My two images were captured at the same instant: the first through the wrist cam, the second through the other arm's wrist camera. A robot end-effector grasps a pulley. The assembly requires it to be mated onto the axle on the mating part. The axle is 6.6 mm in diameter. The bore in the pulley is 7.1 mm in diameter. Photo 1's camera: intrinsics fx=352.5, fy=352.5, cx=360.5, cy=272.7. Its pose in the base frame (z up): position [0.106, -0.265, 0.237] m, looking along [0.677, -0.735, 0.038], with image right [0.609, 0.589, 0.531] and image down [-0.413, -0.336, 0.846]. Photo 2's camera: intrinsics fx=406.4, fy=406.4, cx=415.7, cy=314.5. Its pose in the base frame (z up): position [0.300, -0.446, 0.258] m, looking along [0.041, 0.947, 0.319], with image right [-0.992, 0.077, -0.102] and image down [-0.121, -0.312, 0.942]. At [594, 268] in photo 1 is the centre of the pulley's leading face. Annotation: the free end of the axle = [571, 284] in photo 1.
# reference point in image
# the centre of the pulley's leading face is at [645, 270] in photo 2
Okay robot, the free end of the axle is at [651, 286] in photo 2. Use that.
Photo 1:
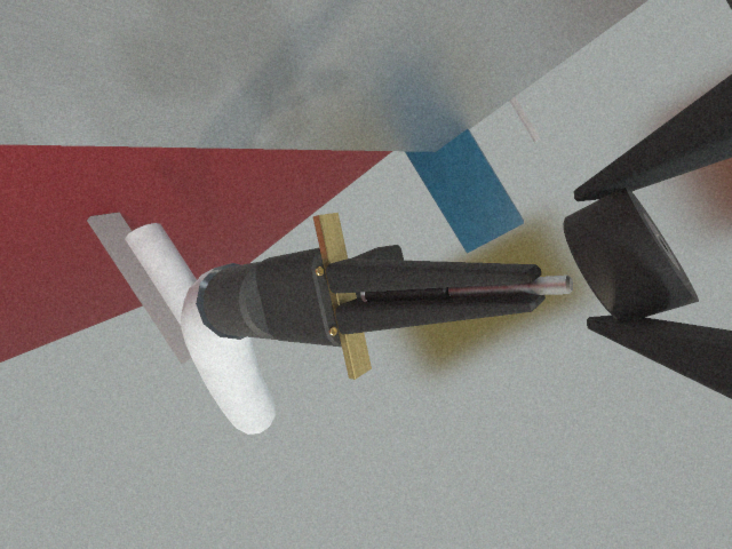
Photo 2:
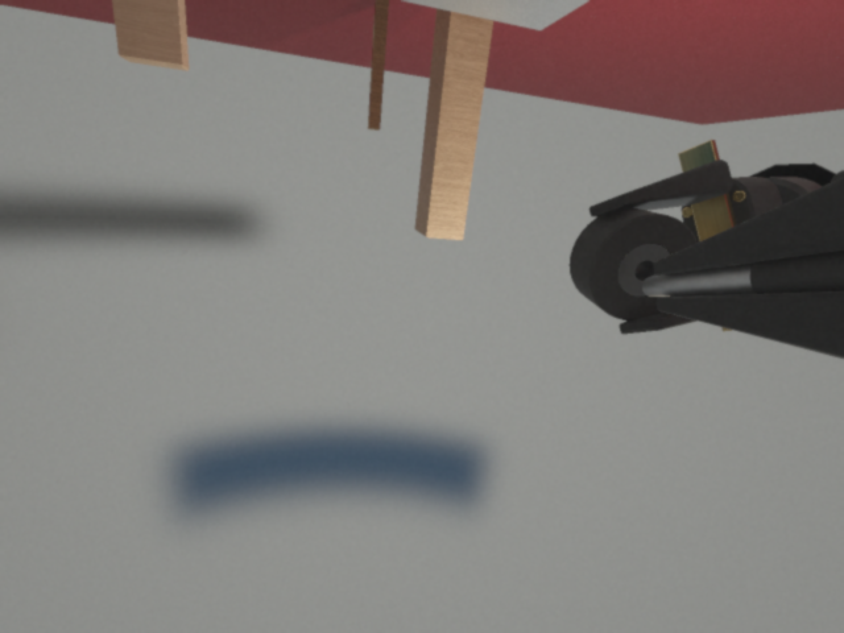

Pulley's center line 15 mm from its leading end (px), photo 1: [647, 246]
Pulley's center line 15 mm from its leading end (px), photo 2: [622, 260]
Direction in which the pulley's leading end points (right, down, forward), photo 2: [0.04, 0.36, -0.93]
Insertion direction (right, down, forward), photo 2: [-0.04, 0.02, -1.00]
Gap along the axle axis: 7.8 mm
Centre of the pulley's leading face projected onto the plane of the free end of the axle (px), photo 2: [657, 268]
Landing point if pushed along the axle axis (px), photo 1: [567, 270]
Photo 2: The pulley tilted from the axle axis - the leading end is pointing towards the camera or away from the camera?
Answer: Away
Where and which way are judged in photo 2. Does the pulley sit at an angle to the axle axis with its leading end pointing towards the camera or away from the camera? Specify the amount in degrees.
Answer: Away, 2.2°
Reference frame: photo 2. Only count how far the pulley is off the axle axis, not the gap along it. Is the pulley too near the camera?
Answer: No
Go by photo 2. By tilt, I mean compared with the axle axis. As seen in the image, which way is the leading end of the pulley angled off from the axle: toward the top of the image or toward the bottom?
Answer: bottom
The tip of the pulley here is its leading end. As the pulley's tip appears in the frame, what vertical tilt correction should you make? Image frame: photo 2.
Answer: Tip tilted up
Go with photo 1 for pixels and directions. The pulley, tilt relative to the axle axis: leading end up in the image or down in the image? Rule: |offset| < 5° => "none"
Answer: Down
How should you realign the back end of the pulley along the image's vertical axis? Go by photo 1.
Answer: Tilt it down
